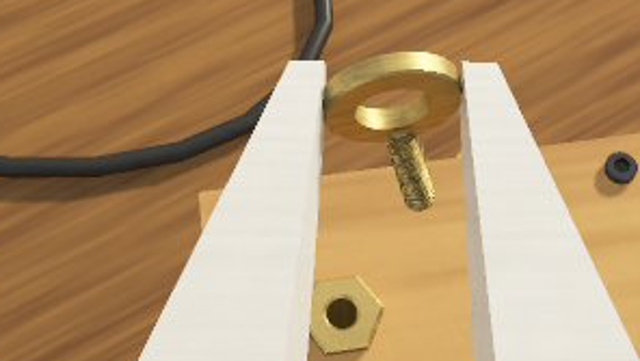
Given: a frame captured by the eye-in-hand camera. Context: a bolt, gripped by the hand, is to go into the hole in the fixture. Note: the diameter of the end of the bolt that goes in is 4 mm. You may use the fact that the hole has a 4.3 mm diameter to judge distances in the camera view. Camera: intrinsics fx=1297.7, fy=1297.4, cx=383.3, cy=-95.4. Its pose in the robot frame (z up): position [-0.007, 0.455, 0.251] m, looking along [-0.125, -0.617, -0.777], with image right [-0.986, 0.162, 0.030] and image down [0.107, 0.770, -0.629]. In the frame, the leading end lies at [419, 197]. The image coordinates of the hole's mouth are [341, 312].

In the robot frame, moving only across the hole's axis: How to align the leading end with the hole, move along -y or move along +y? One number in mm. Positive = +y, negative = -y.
3.2
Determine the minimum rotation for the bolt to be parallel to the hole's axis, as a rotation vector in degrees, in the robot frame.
[1, -10, 0]
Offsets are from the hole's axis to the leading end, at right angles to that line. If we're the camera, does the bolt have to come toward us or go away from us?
toward us
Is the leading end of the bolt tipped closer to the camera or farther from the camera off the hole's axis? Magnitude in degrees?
farther, 4 deg
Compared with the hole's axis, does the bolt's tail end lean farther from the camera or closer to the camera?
closer
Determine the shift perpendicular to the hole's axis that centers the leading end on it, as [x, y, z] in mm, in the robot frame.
[10.0, 3.2, 0.0]
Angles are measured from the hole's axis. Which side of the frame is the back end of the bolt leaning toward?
Left
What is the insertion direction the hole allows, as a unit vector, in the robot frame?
[0.00, 0.00, -1.00]
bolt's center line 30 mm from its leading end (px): [387, 81]
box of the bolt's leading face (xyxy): [404, 182, 435, 211]
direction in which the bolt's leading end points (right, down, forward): [0.13, 0.58, 0.80]
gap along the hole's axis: 24.9 mm
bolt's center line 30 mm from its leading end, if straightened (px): [434, 66]
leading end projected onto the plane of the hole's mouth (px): [410, 279]
